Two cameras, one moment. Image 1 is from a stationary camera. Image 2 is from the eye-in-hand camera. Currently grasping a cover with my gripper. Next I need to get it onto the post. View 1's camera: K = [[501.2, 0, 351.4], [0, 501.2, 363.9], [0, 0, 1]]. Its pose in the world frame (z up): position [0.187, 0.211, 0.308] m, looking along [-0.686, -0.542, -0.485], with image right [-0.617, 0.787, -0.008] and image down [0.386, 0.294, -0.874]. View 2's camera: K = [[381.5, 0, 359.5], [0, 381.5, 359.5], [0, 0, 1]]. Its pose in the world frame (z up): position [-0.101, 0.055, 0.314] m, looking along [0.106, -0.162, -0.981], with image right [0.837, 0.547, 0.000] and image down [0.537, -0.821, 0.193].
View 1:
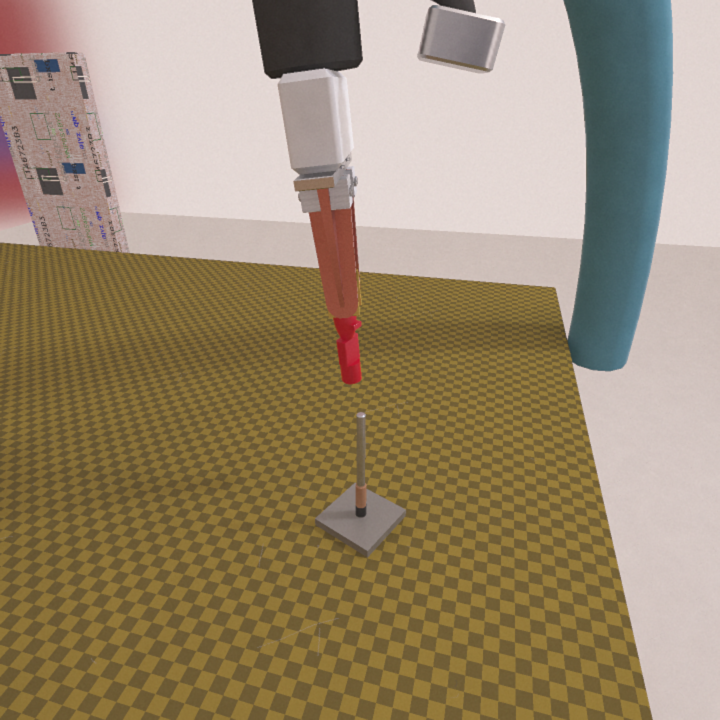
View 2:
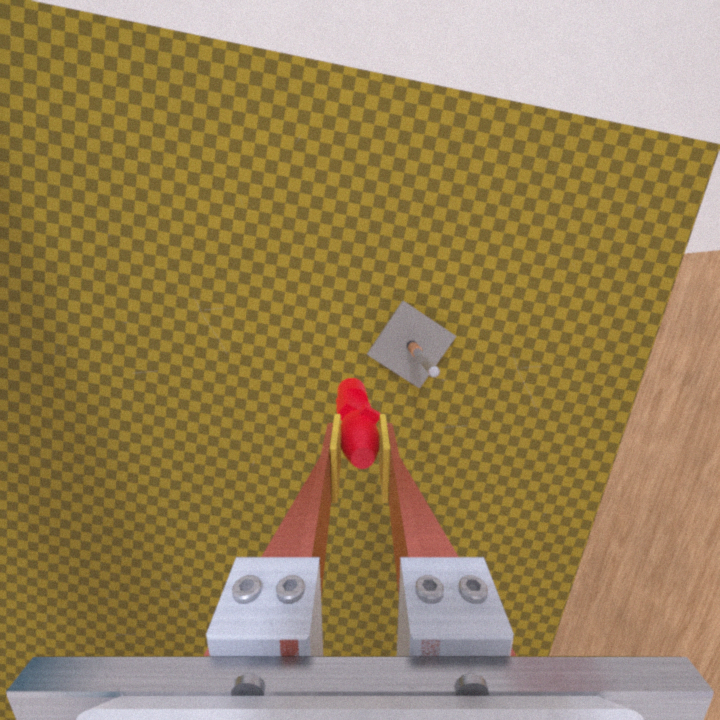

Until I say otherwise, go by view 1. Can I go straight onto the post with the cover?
Not yet. Tilt the cover's rear end 5° right and 4° away from the camera, pivoting on its leading end. Shift the cover 7 mm right and 46 mm towards the camera. Then push it straight on.
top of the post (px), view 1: (360, 414)
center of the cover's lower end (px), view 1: (351, 378)
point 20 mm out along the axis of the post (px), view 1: (361, 389)
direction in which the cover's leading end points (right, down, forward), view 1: [0.09, 0.83, 0.55]
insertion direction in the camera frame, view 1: [0.01, 0.87, 0.49]
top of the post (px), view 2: (434, 372)
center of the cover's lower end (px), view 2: (351, 390)
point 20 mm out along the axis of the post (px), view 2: (442, 381)
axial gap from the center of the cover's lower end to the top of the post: 1 mm
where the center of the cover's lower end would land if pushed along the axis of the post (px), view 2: (351, 390)
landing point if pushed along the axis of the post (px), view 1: (351, 379)

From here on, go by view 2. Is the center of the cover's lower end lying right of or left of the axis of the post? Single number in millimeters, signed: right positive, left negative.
-47

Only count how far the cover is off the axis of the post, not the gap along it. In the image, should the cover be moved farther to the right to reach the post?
Yes
